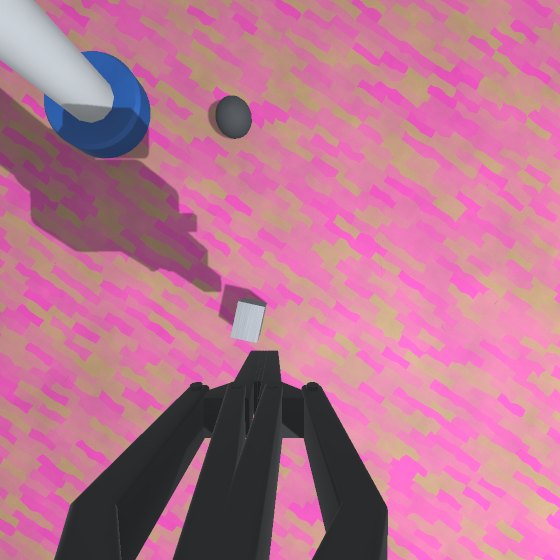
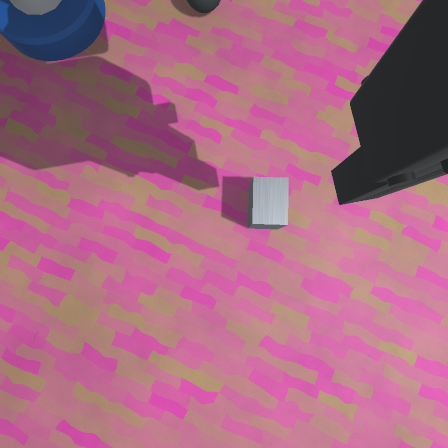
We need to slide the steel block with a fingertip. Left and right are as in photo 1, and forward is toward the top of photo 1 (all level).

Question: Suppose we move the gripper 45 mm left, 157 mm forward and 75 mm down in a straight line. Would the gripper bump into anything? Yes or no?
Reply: No
